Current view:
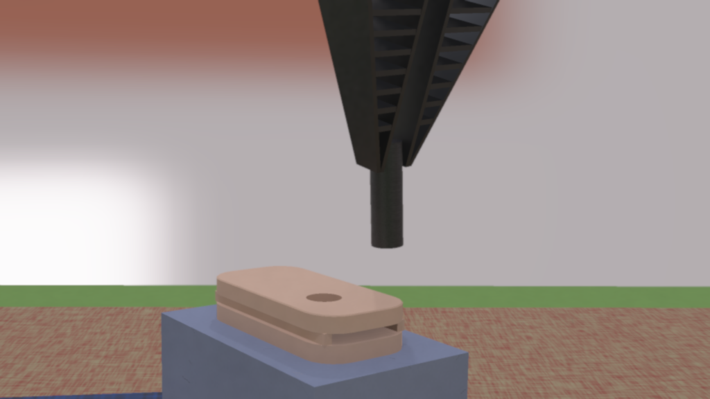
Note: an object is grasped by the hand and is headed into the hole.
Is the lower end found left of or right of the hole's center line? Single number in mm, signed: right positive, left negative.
21.4
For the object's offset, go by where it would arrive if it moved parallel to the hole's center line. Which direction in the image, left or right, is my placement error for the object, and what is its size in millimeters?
Right, 21.4 mm
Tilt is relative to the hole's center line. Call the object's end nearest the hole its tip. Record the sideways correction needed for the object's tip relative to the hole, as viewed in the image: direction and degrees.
Left, 2°
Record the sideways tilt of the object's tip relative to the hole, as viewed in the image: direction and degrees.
Right, 2°
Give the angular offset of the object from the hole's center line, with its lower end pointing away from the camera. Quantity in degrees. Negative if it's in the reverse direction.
4
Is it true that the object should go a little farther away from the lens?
No
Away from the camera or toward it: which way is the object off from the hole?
away
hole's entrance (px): (324, 297)
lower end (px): (387, 244)
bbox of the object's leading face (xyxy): [371, 240, 403, 248]
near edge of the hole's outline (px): (323, 301)
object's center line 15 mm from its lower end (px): (386, 203)
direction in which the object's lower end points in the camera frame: [0.02, 0.98, 0.20]
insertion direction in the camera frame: [-0.02, 0.99, 0.13]
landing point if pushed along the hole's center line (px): (386, 283)
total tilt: 5 degrees
